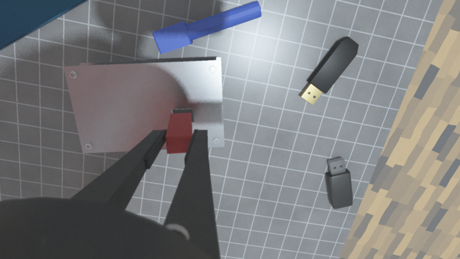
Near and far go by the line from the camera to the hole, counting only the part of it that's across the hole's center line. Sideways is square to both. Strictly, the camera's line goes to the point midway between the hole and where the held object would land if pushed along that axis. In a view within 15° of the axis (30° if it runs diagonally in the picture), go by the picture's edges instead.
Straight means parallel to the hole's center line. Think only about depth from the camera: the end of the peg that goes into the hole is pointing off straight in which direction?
Away from the camera
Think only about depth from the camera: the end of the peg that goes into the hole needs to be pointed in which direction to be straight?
Toward the camera
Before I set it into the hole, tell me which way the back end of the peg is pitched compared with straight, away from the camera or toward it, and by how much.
Toward the camera by 3°
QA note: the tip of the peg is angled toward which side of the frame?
Left
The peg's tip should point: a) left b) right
b
